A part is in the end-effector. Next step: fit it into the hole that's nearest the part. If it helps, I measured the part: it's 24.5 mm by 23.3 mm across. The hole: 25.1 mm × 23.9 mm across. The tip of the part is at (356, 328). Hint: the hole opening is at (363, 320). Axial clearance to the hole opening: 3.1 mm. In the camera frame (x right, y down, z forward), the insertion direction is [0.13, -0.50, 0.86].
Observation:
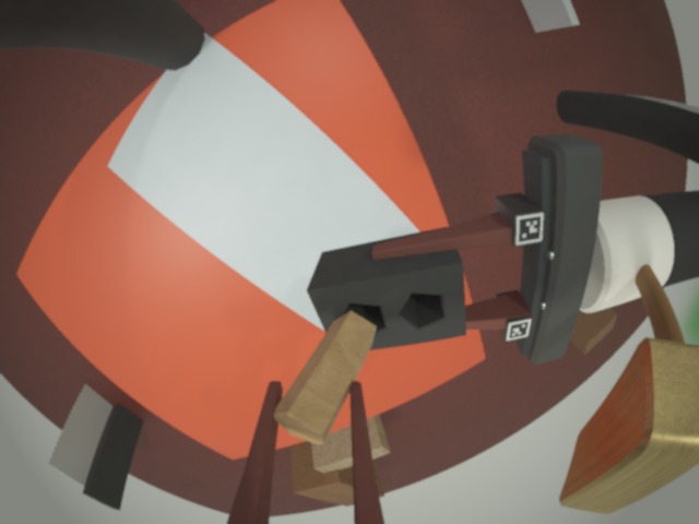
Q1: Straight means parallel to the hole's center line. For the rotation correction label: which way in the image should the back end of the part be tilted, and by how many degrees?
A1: Right, 15.2°
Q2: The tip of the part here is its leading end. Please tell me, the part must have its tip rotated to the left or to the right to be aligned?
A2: To the left.
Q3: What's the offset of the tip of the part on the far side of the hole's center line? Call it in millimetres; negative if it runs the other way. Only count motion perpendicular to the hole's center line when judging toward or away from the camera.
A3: 2.9
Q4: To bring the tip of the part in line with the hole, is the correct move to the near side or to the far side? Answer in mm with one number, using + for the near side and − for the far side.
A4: 2.9
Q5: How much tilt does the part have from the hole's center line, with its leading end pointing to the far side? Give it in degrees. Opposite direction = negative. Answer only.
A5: -1.9
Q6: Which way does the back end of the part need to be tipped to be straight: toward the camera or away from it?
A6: The back end needs to be tipped toward the camera.
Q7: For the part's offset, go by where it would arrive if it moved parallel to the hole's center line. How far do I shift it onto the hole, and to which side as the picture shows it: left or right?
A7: 3.1 mm to the right
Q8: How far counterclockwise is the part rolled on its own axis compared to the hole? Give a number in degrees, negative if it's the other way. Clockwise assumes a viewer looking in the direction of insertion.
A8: -22.2
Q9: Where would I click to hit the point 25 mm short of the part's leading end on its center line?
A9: (337, 362)
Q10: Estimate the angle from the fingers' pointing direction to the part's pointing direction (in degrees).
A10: 23.6
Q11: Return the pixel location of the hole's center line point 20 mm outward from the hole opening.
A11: (359, 348)
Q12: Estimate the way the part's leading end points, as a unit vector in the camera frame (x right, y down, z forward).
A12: [0.39, -0.48, 0.79]
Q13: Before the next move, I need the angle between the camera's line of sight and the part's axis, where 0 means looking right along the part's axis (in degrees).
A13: 48.6
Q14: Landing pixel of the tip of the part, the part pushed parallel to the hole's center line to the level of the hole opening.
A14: (356, 324)
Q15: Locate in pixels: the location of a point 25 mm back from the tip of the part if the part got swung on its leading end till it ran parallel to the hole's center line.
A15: (351, 364)
